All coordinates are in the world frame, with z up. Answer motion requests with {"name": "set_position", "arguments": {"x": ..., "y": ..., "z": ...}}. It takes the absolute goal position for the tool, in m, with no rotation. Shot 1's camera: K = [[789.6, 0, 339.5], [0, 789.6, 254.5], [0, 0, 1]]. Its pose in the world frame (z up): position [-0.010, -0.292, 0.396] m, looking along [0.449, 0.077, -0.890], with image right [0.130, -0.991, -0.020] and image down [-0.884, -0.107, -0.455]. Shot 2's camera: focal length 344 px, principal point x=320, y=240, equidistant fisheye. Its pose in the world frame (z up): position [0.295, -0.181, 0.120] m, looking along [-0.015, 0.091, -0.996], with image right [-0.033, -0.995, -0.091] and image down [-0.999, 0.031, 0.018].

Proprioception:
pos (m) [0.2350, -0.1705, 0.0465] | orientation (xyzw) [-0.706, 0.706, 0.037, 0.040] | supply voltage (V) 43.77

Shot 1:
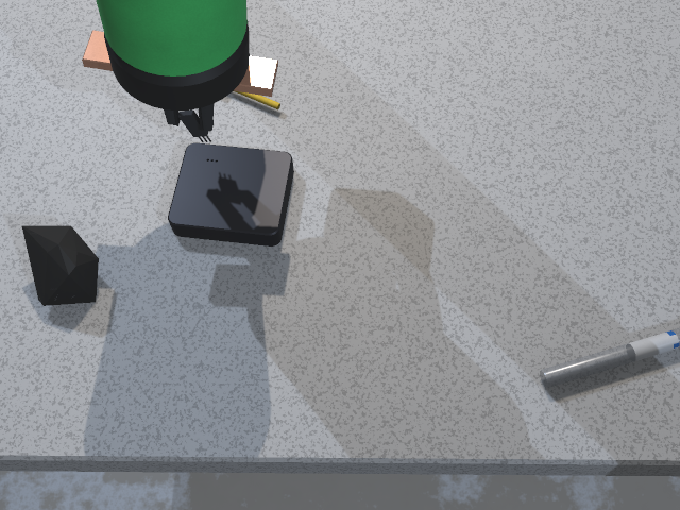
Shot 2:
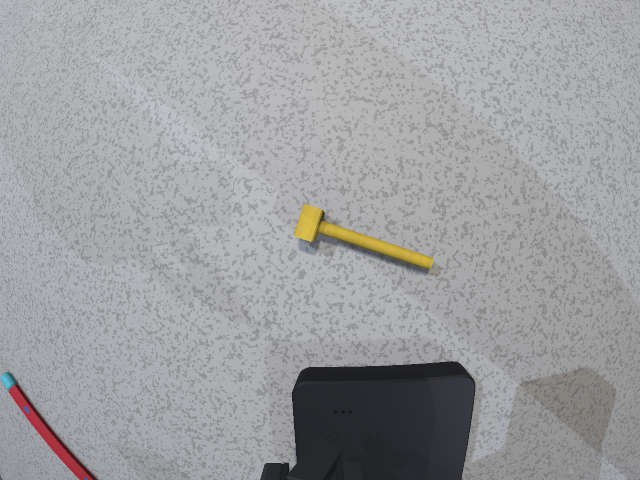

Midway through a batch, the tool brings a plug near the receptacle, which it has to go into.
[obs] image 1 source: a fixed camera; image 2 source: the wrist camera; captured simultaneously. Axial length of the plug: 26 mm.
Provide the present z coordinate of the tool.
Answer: 0.0465 m
